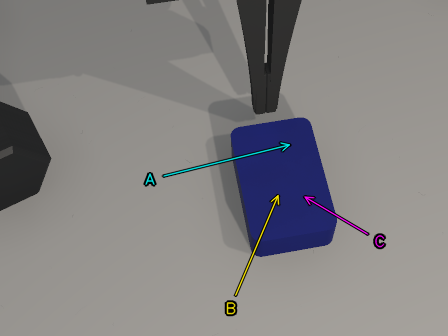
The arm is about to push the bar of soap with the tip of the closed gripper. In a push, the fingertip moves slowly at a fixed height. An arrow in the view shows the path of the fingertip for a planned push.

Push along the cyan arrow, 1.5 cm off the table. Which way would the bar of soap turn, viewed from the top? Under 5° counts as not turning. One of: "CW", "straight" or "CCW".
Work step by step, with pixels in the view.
The push goes from (163, 176) to (289, 144).
In the view, it goes mostly right.
The center of mass is at (281, 185).
The push's line passes above the center of mass.
Pushing right, above the center of mass, turns it clockwise.
Answer: CW
